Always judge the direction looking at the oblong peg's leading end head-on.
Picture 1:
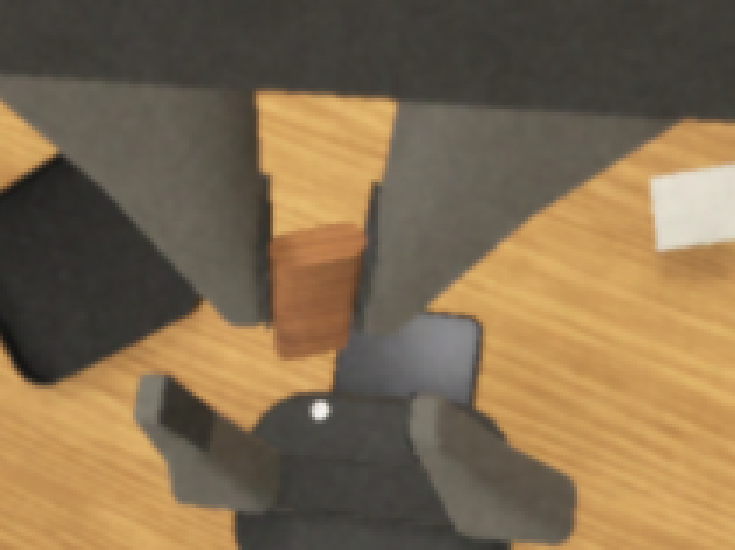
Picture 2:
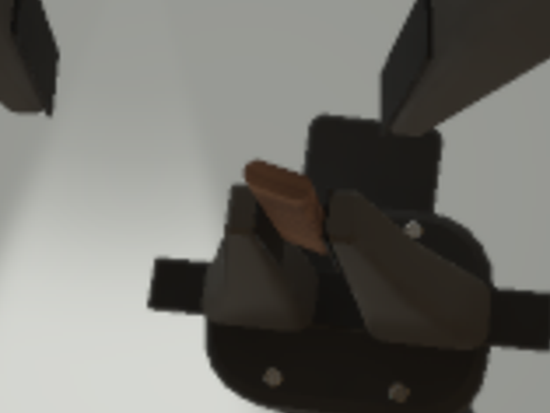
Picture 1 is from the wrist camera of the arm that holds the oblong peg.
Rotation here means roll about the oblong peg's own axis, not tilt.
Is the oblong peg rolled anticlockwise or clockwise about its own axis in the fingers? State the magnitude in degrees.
15.4° clockwise

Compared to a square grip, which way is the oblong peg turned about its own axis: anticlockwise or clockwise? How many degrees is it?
15.4° clockwise

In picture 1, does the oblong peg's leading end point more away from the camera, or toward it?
away
